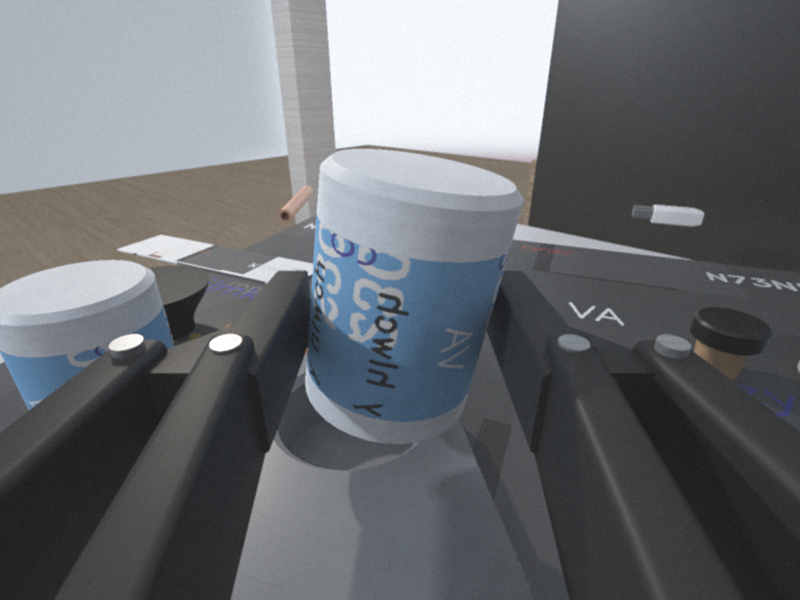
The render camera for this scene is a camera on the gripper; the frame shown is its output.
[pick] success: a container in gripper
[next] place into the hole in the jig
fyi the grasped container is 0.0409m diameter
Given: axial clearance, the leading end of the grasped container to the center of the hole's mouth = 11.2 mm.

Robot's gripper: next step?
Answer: Tilt the container's back end 9° left, pivoting on its bottom. Move the container 0.0090 m left and 0.0077 m to the far side. Then slide it straight in.

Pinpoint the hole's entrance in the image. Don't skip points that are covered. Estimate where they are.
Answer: x=352, y=405

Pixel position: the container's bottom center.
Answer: x=385, y=389

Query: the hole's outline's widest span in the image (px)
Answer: 151 px

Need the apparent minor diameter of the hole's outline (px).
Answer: 100 px

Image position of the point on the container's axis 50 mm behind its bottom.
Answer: x=419, y=200

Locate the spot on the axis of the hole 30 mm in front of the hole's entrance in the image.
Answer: x=346, y=313

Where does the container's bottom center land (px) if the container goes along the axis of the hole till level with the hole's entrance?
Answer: x=386, y=422

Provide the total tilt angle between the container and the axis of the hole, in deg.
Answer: 9°
